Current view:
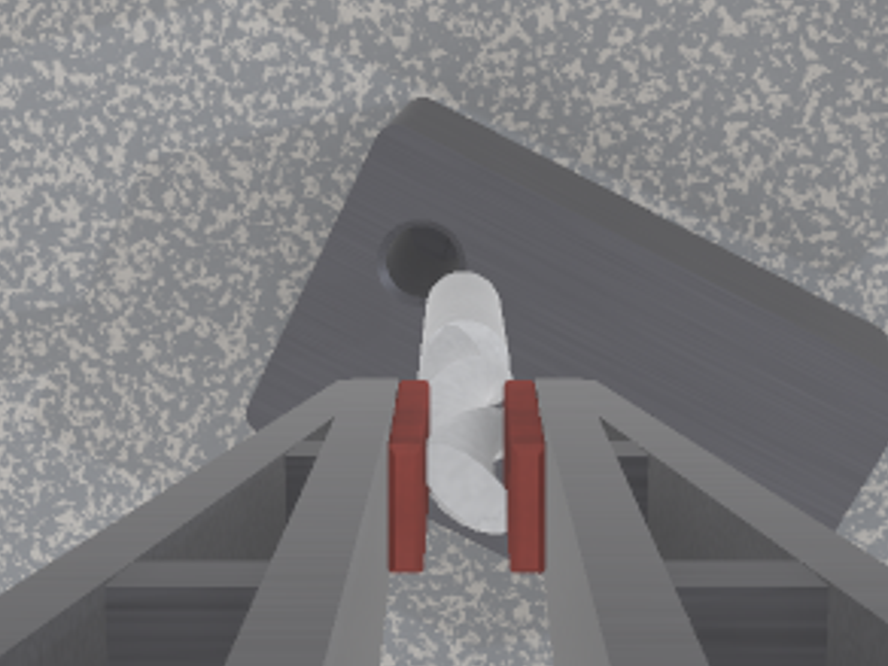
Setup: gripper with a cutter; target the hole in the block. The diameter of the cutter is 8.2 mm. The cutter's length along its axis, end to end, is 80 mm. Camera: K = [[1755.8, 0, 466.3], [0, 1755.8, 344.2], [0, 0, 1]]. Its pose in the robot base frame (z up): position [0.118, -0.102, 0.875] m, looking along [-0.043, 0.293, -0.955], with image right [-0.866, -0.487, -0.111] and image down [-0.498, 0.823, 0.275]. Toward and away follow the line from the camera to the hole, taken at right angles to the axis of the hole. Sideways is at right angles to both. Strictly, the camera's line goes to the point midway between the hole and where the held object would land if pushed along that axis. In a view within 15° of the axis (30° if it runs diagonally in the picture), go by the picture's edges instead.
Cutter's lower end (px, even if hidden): [463, 307]
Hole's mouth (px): [421, 264]
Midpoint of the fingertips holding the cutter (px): [466, 434]
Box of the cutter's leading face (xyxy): [433, 278, 492, 336]
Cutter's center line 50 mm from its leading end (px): [465, 397]
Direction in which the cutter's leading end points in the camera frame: [-0.01, -0.17, 0.99]
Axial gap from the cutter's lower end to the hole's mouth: 8.6 mm
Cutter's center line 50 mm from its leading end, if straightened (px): [395, 459]
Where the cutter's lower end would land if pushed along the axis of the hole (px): [471, 288]
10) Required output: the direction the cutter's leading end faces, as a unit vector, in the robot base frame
[0.05, 0.15, -0.99]
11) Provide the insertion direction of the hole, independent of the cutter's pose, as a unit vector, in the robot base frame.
[0.00, 0.00, -1.00]
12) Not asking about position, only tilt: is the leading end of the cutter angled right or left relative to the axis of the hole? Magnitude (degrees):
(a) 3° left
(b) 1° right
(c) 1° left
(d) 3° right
a
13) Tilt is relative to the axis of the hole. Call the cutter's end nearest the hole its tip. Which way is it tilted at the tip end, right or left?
left
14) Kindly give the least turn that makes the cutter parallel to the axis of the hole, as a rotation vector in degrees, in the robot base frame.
[-9, 3, 0]
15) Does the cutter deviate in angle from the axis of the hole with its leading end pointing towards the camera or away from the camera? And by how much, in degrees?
Away, 9°
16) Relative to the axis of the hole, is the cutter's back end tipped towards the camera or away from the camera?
Towards
